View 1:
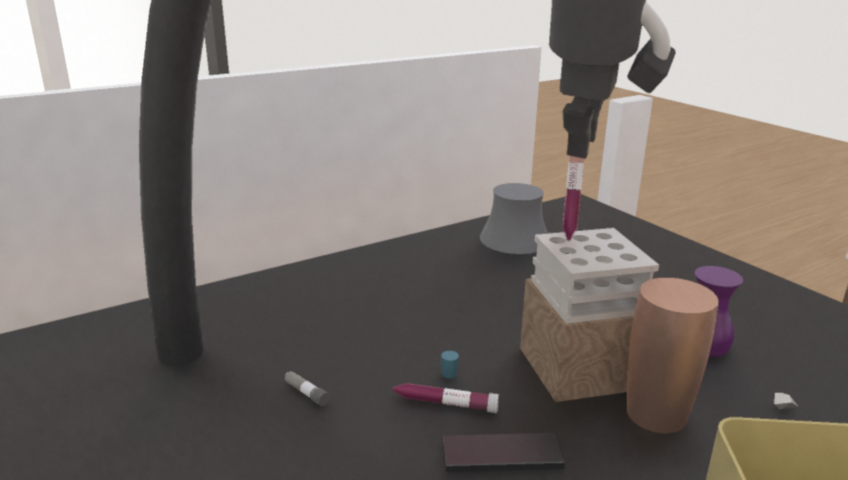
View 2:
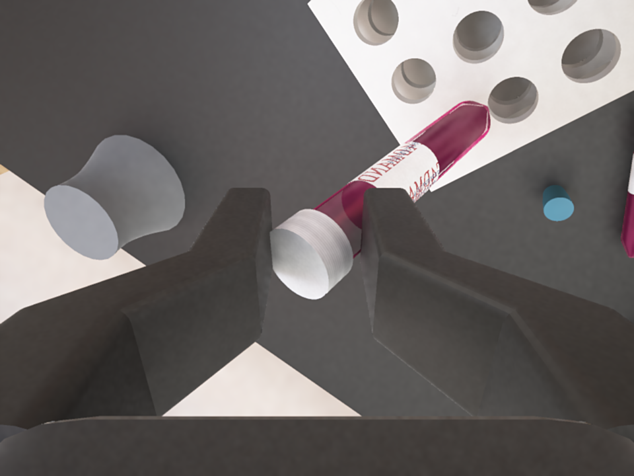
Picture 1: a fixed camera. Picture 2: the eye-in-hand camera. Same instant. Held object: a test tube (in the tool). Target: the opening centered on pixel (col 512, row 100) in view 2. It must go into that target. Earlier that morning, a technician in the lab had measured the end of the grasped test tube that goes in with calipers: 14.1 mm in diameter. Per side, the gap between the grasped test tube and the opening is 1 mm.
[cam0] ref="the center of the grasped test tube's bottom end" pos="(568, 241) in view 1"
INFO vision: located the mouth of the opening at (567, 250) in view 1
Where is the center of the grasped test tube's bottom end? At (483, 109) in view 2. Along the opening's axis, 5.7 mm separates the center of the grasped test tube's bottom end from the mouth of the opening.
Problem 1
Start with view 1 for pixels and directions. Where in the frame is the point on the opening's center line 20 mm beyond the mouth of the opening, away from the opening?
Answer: (570, 231)
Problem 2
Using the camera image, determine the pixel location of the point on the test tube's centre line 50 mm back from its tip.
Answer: (573, 188)
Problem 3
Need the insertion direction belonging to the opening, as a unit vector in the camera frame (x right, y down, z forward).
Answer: [-0.01, 0.91, 0.41]
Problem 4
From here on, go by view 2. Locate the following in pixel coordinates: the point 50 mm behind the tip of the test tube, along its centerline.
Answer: (414, 167)
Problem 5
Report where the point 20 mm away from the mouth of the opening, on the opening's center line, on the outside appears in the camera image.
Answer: (516, 118)
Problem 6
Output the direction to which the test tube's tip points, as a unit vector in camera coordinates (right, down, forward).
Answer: [0.62, -0.50, 0.61]
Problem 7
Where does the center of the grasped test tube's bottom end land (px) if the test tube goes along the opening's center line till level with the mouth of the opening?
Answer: (483, 105)
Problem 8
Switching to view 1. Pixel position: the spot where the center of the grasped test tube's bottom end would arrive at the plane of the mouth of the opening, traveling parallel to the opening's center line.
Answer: (567, 246)
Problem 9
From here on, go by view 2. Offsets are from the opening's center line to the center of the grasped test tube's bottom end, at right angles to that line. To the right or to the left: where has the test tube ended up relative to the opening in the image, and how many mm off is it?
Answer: To the left, 9 mm
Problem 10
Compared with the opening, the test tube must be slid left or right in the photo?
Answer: Right
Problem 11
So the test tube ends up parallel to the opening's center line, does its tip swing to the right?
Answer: No
